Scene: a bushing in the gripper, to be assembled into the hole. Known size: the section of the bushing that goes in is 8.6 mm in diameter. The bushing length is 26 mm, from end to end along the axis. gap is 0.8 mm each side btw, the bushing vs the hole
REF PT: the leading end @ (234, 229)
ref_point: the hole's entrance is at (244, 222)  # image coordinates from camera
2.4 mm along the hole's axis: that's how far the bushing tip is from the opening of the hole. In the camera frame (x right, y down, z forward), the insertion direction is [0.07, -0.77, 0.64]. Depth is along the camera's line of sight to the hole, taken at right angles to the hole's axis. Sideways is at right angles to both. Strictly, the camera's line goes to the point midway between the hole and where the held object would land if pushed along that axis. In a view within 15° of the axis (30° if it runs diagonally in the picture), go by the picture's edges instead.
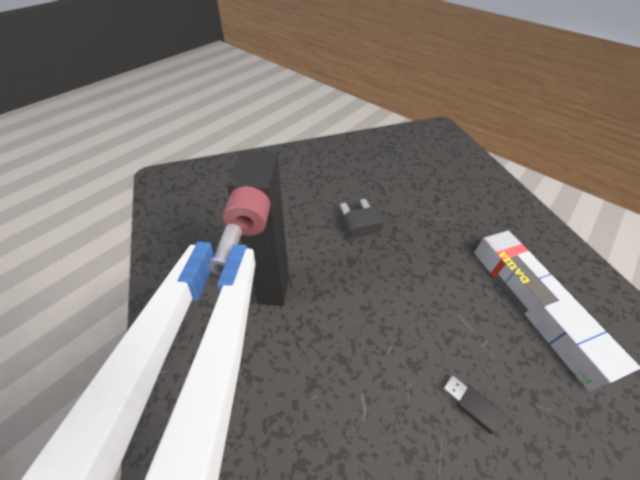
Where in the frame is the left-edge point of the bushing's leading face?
(226, 226)
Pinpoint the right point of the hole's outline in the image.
(253, 224)
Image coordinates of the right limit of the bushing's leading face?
(241, 232)
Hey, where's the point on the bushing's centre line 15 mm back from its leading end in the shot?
(225, 251)
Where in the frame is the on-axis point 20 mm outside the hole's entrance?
(235, 251)
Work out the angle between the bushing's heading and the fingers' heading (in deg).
7.8
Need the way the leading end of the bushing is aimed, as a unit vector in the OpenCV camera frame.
[0.11, -0.75, 0.65]
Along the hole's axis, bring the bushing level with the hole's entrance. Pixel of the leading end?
(235, 226)
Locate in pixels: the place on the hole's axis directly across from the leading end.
(243, 225)
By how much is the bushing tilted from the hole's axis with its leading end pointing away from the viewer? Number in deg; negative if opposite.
0.6
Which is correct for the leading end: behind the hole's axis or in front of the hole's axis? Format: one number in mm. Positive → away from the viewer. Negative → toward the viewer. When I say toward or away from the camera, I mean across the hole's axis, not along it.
5.6
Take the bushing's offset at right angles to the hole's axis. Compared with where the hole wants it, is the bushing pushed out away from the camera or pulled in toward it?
Pushed out
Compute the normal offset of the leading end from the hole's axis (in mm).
6.8
